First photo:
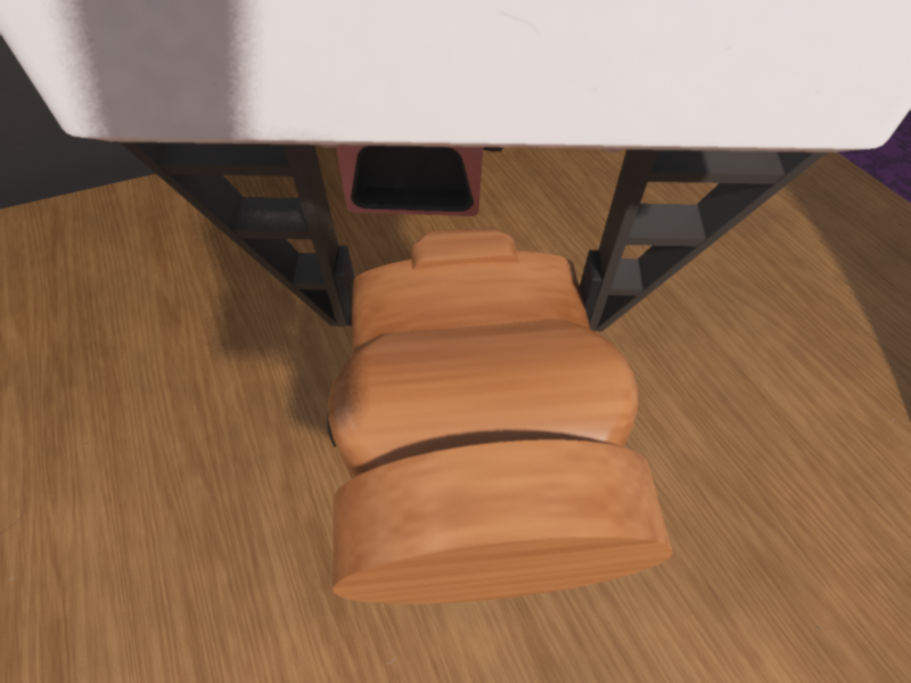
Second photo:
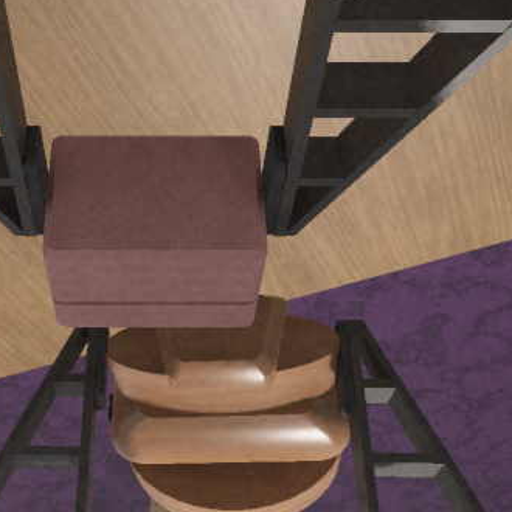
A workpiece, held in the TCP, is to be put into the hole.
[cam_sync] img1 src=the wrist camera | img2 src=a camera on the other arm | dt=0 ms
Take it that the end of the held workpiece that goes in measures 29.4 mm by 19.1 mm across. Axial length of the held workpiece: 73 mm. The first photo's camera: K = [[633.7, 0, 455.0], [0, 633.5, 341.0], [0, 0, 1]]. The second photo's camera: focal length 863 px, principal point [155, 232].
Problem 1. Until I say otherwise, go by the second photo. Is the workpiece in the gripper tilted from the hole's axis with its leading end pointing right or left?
Left

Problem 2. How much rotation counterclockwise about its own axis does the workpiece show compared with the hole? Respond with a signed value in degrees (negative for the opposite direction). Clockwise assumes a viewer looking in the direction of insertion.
1
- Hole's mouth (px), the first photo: [411, 179]
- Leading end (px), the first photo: [460, 250]
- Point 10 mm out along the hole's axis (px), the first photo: [408, 208]
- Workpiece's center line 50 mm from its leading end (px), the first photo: [487, 451]
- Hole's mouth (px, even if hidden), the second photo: [155, 266]
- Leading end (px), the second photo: [217, 328]
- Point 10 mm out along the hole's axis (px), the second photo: [155, 293]
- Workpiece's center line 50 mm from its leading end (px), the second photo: [230, 418]
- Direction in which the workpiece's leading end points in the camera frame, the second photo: [-0.12, -0.55, -0.83]
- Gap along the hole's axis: 23.5 mm
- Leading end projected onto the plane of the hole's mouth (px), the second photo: [225, 269]
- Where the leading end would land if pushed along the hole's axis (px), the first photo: [462, 179]
